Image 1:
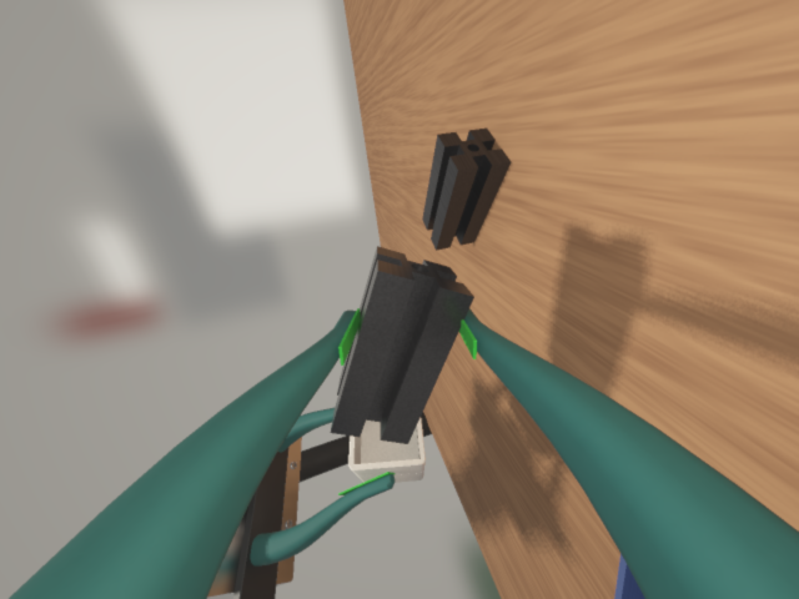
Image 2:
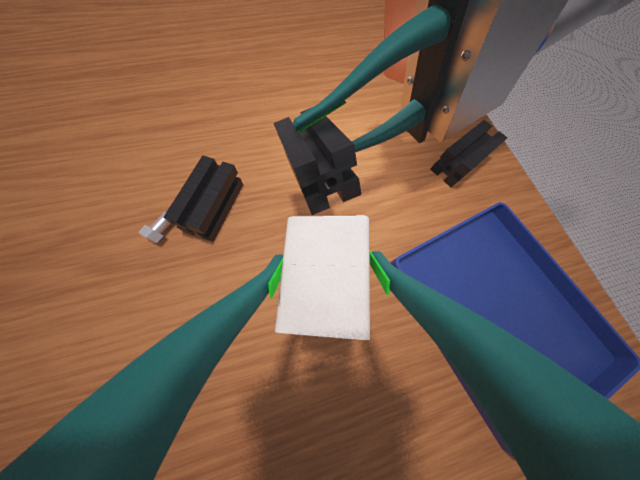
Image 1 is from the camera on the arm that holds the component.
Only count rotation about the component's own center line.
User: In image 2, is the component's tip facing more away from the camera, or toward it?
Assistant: Toward
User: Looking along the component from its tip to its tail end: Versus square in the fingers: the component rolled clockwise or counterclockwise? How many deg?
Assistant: 4.9 degrees clockwise
